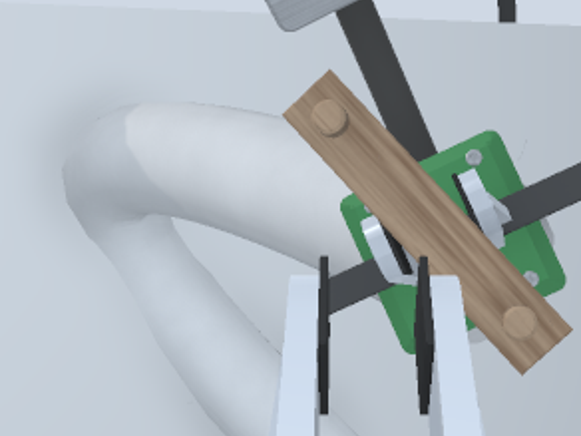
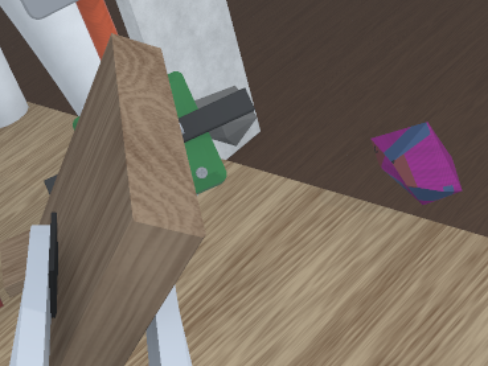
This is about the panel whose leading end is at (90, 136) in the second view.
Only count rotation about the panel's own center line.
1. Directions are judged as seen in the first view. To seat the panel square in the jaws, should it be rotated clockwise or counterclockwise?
Clockwise
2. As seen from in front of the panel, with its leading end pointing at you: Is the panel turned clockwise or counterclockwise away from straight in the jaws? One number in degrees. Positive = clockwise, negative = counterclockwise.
-18.1
